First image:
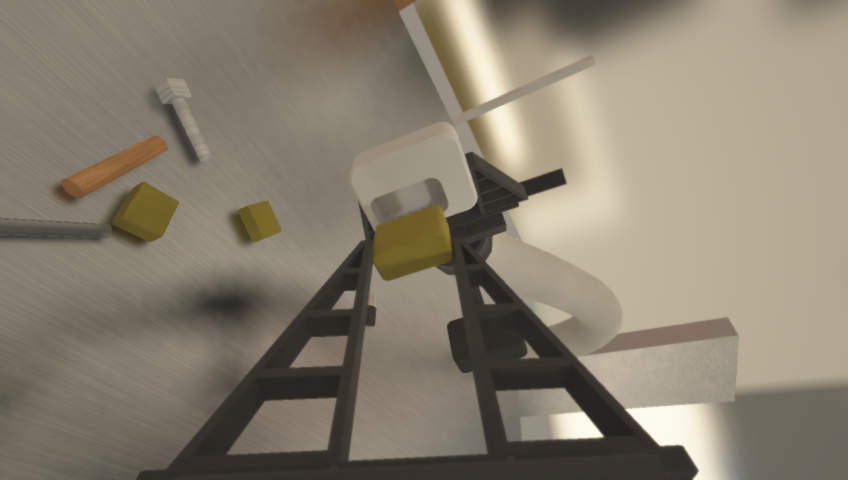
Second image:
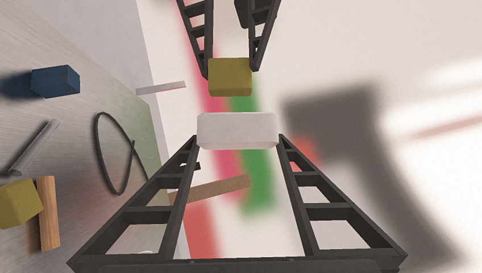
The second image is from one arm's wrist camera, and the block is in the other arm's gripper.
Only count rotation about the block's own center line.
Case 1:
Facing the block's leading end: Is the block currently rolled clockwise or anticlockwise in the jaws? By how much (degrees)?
Clockwise, 20°
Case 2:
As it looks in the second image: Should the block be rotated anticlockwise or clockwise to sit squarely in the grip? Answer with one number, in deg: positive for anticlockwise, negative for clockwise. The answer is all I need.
20
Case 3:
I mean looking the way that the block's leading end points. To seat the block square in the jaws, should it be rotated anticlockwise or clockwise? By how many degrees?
Clockwise, 20°
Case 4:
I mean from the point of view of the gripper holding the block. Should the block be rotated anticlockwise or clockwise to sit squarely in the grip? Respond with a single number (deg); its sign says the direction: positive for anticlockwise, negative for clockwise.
-20
